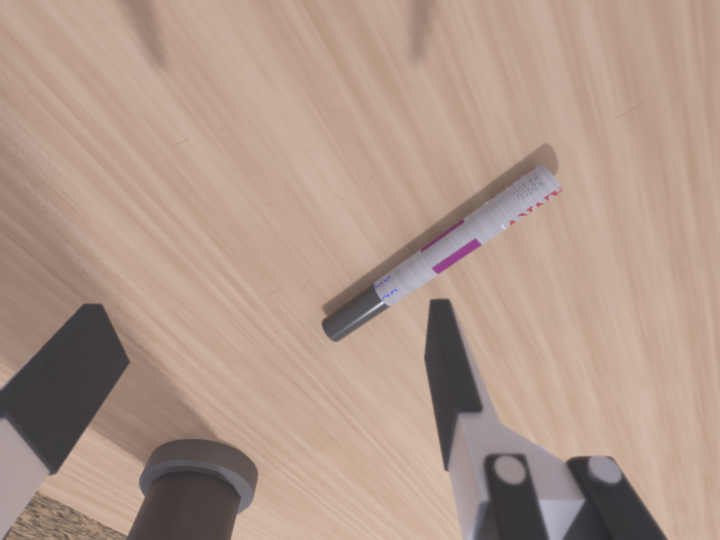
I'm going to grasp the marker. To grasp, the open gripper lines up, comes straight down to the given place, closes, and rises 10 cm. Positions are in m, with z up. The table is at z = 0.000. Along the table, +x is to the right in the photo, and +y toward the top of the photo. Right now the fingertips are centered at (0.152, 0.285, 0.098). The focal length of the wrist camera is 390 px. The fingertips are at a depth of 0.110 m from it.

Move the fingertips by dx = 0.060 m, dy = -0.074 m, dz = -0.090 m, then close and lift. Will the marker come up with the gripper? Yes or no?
No

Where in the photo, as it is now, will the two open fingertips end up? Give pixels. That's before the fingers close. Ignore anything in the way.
(346, 322) and (497, 320)

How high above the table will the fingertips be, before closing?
0.008 m

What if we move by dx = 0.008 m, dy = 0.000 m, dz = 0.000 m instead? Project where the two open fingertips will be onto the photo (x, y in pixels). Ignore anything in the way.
(147, 333) and (455, 330)

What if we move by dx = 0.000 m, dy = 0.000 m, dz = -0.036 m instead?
(170, 264) and (412, 261)

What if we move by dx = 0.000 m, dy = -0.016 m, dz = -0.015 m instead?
(157, 338) and (415, 335)

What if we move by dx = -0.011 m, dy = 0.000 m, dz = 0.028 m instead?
(5, 419) and (395, 416)

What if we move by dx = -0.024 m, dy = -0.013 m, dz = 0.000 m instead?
(52, 366) and (340, 362)

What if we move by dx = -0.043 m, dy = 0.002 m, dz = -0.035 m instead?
(45, 261) and (290, 258)

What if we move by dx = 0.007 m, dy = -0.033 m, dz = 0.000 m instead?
(174, 408) and (439, 405)

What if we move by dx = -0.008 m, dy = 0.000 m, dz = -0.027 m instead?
(136, 278) and (391, 275)
